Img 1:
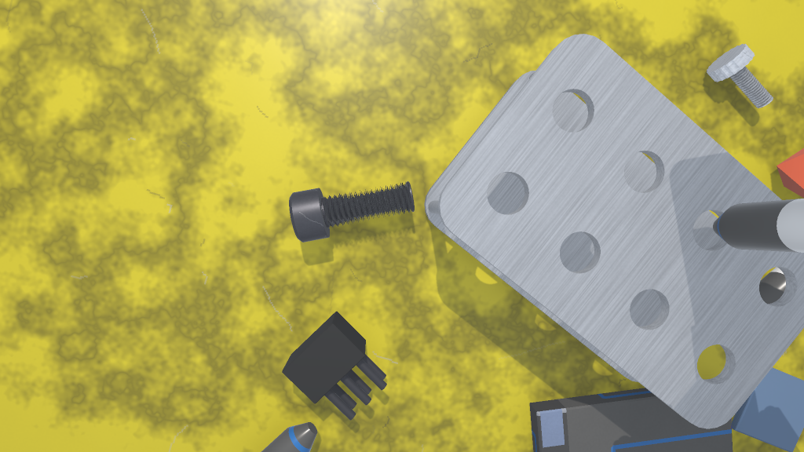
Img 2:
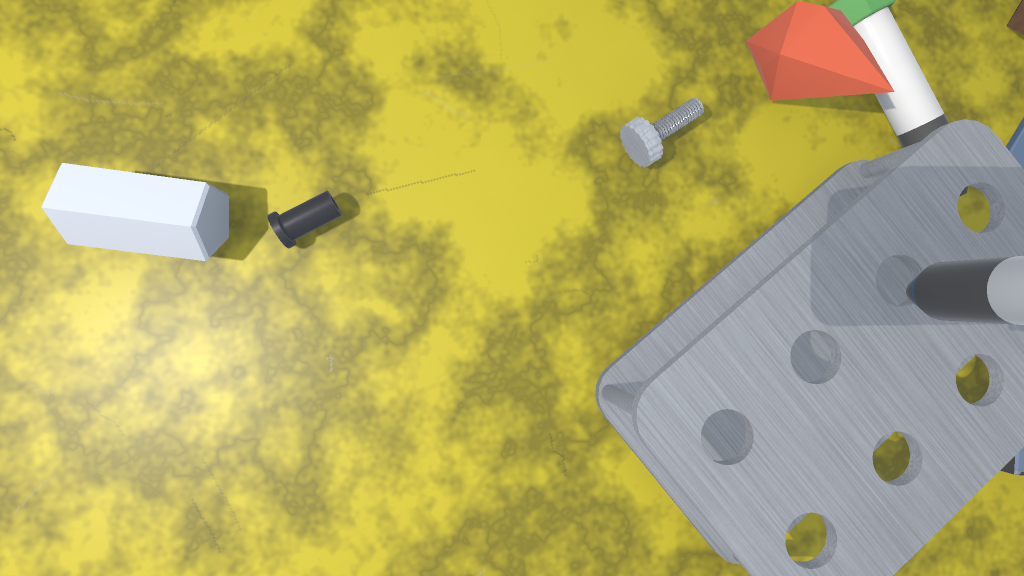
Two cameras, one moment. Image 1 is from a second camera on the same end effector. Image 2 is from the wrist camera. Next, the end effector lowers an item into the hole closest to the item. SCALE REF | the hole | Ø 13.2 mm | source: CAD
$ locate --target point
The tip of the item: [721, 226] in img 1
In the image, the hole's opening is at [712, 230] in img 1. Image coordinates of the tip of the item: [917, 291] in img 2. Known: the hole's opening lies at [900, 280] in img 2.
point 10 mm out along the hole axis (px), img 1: [739, 232]
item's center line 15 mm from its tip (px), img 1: [765, 226]
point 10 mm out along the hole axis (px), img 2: [935, 277]
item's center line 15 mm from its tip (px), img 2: [972, 290]
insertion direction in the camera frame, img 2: [-0.09, 0.05, 0.99]
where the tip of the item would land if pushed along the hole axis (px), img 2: [892, 292]
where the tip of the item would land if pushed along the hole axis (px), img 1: [702, 225]

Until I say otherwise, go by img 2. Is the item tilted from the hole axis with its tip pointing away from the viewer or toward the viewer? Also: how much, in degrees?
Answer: away, 5°

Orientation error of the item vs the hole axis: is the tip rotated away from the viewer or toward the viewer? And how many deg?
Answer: away, 5°

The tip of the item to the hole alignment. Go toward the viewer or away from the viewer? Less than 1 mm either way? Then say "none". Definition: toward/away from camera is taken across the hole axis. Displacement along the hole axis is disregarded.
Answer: away

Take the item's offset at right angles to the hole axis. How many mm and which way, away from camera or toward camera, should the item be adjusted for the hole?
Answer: 3 mm away from the camera.

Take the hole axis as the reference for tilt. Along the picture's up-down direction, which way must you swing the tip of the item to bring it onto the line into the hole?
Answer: Downward

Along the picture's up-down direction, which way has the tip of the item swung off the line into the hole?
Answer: Upward

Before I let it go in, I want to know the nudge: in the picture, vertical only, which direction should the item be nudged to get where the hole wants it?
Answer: Up

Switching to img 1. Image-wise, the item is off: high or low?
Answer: High

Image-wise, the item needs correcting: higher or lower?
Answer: Lower
